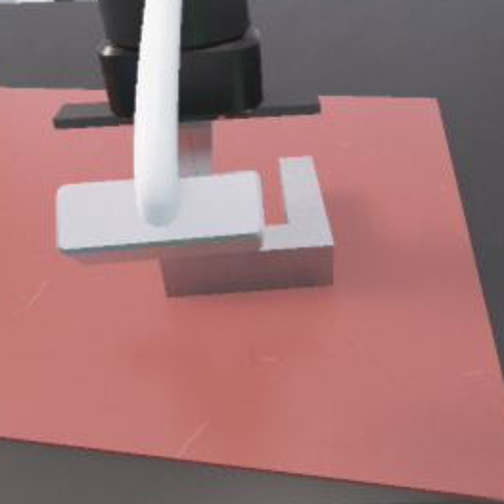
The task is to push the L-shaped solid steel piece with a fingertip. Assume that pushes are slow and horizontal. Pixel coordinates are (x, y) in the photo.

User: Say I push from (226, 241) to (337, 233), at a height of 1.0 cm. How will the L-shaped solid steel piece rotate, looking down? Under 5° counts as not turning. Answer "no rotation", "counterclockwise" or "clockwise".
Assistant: no rotation
